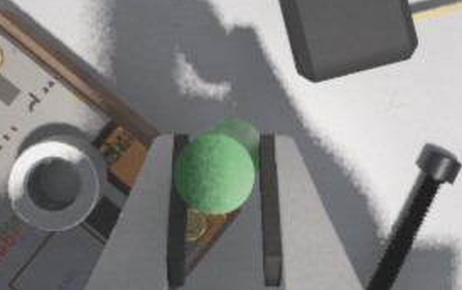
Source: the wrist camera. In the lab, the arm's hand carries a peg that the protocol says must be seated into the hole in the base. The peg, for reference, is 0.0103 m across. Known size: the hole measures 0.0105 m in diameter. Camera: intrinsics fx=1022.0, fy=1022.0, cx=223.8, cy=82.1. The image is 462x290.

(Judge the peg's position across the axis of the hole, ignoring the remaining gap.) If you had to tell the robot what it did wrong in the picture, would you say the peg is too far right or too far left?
I'd say it's too far right.
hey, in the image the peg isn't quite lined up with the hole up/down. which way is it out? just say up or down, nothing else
up
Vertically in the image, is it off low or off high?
High
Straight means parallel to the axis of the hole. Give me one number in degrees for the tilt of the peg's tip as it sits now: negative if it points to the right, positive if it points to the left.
-4°
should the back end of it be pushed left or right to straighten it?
right
